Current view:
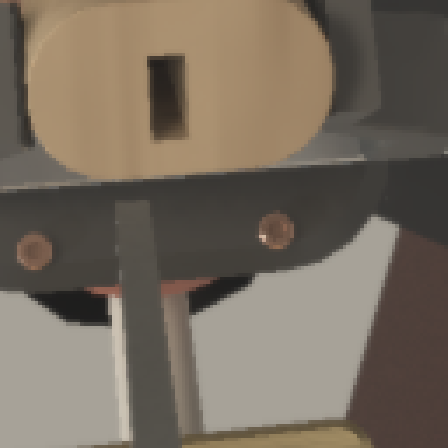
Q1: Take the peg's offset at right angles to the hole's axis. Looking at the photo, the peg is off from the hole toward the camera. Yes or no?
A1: No

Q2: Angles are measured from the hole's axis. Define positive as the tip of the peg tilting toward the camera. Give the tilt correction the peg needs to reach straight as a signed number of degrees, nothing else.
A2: 3

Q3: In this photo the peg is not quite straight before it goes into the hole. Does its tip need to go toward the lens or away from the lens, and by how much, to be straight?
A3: Toward the lens, 3°

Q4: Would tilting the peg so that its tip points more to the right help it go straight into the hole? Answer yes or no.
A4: no

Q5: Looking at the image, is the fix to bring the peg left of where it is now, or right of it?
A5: The fix is to bring it right.
